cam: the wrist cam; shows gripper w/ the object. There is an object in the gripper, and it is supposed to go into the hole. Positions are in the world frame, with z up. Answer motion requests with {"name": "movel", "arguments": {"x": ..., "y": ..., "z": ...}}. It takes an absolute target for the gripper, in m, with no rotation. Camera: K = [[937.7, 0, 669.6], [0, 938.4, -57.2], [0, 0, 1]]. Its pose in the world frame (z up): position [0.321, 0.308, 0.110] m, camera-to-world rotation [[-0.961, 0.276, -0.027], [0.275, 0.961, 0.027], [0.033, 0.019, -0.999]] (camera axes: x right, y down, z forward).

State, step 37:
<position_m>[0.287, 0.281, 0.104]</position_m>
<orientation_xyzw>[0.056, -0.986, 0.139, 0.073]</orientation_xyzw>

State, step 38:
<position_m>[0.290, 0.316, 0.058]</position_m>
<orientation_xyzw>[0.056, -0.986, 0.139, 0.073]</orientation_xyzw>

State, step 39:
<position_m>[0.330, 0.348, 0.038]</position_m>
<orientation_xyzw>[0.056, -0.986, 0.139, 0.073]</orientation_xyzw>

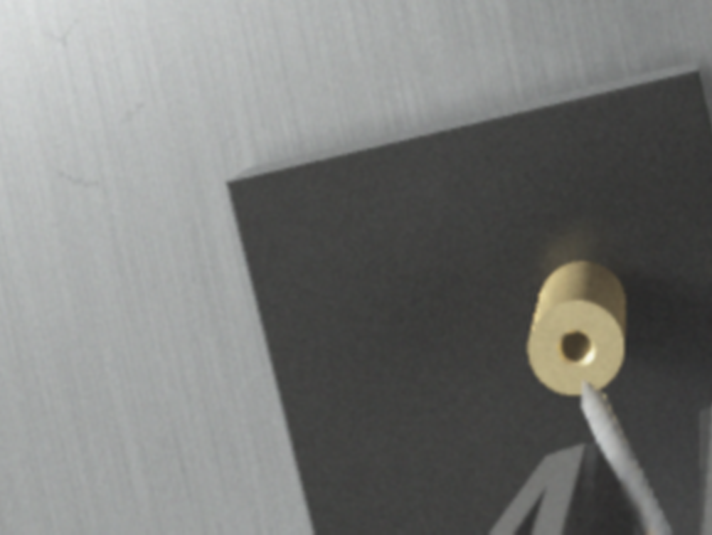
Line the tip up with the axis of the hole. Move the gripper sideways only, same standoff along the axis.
{"name": "movel", "arguments": {"x": 0.331, "y": 0.347, "z": 0.038}}
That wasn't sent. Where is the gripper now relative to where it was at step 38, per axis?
[0.040, 0.032, -0.020]
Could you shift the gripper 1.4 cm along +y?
{"name": "movel", "arguments": {"x": 0.330, "y": 0.362, "z": 0.038}}
